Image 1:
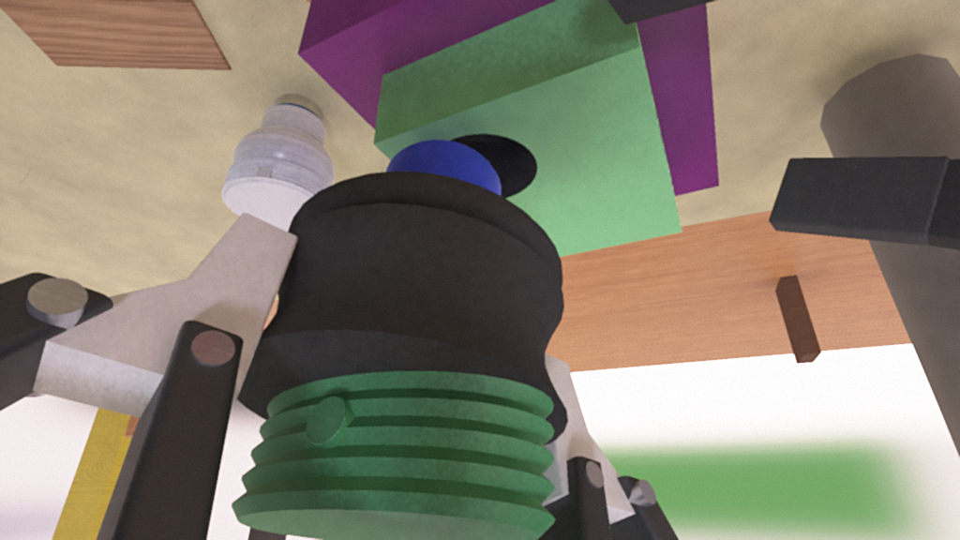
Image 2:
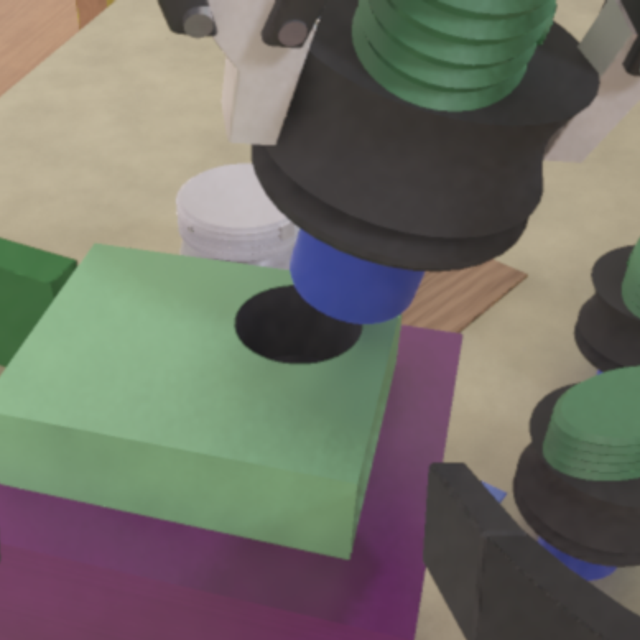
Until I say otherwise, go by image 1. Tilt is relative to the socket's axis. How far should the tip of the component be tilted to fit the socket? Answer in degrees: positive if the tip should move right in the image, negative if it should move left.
-5°

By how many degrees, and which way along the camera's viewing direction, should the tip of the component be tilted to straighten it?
12° toward the camera

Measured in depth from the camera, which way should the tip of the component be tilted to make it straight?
Toward the camera

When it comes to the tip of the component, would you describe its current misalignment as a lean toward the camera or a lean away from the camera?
Away

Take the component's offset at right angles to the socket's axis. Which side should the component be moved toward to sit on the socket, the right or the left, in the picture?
right

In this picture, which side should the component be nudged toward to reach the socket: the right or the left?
It should be nudged toward the right.

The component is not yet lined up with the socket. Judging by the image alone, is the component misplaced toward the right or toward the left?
Toward the left

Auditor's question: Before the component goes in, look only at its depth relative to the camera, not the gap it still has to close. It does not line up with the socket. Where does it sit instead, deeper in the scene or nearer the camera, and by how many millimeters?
Nearer the camera, 6.5 mm
